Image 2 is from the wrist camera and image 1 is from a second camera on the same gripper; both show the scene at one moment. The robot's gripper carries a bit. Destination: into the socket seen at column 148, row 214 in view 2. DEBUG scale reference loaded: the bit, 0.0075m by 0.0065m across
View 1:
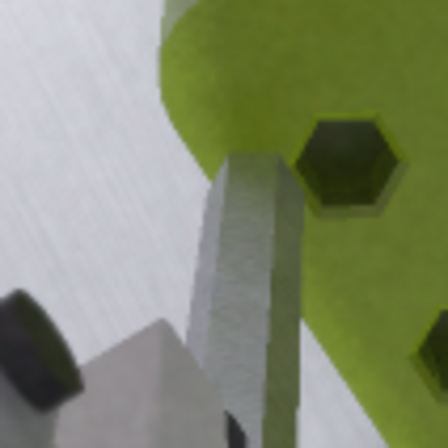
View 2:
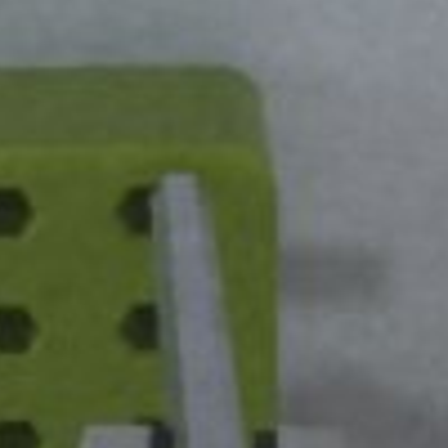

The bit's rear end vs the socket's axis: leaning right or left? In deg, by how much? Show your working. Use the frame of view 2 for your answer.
Tip at (179, 197)
50 mm back along its center line: (201, 408)
If it were straight, that would be at (185, 420)
The difference has a component of 16.1 px right
At about 9.99 px/mm, that's 16.1 / 9.99 = 1.6 mm
Its rear end leans asin(1.6 / 50) = 2° that way, so its tip points left
Answer: 2° right
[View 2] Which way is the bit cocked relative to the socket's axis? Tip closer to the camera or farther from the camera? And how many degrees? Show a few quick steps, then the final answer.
If it were straight, the bit would be seen about 26° from end-on
It's seen about 25° from end-on
Its rear end leans 26 - 25 = 1° closer to the camera, so its tip points farther from the camera
Answer: 1° farther
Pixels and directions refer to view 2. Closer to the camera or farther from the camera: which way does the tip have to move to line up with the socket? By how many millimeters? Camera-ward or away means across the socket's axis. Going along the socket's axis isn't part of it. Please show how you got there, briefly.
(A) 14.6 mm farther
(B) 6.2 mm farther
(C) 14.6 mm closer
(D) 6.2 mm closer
View 2: tip at (179, 197), socket at (148, 214)
View 1: tip at (255, 191), socket at (347, 166)
Let g be the gap along the axis, d the offset away from view 2's camera, and s the offset to the right in view 2
s ≈ 4.1 mm
In view 2 it looks -2.2 mm out along the axis: 0.45 g + 0.89 d - 0.02 s = -2.2
In view 1 it looks 0.9 mm out along the axis: 0.3 g - 0.36 d - 0.88 s = 0.9
Solving: g = 7.6 mm, d = -6.2 mm
Answer: B
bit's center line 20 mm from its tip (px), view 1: (248, 277)
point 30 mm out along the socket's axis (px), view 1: (368, 297)
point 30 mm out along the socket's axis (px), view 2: (146, 331)
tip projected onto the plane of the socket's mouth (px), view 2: (178, 172)
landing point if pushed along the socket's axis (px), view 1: (253, 162)
